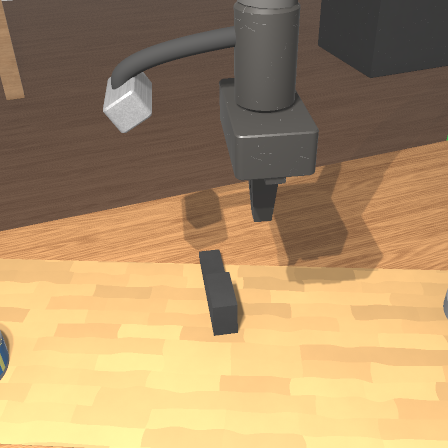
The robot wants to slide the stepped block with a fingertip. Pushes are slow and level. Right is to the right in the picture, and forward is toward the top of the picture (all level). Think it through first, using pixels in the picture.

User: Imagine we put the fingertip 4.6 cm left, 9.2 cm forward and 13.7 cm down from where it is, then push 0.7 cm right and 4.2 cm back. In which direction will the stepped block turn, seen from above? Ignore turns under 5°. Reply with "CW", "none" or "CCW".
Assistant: Center of mass: (219, 293)
Path: (214, 270) to (219, 295)
The line of the push goes through the center of mass.
That leaves almost no lever to turn it.
Answer: none
